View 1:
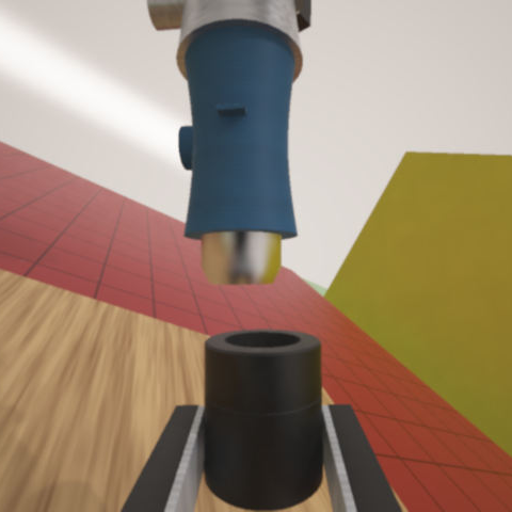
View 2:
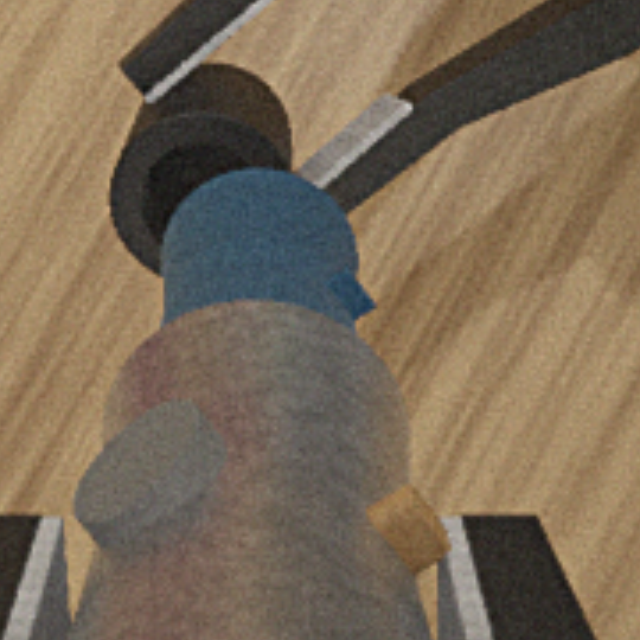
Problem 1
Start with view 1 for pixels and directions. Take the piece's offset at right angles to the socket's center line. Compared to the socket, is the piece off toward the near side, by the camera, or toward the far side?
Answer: Toward the near side, 6 mm.

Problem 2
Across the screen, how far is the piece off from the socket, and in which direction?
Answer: 4 mm to the left

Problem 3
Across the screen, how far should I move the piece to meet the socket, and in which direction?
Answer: 4 mm to the right
